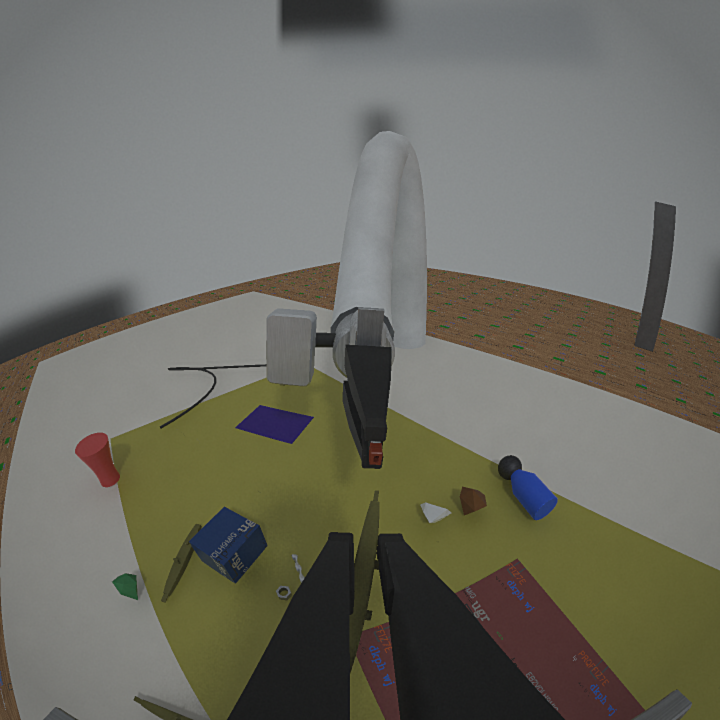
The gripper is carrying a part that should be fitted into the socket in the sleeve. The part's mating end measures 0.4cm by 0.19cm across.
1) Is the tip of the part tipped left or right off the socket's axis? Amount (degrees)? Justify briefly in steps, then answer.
Tip at [376, 493]
50 mm back along its center line: [358, 597]
If it were straight, that would be at [384, 598]
The difference has a component of 25.3 px left
At about 3.09 px/mm, that's 25.3 / 3.09 = 8.2 mm
Its tail end leans asin(8.2 / 50) = 9° that way, so its tip points right
=> right, 9°
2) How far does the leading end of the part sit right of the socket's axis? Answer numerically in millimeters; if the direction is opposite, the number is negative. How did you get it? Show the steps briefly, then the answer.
Tip at [376, 493], socket at [376, 459]
Gap along the axis ≈ 22.6 mm
Pushed straight in, it lands at [373, 459]
Its miss has a component of 2.1 px left
Scale that way ≈ 2.08 px/mm
Offset = 2.1 / 2.08 = 1.0 mm
=> -1.0
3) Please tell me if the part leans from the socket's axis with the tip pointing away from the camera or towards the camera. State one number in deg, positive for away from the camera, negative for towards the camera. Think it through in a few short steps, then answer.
If it were straight, the part would be seen about 47° from end-on
It's seen about 47° from end-on
Its tail end leans 47 - 47 = 0°
=> 0
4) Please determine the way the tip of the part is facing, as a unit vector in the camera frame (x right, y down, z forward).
[0.18, -0.40, 0.90]
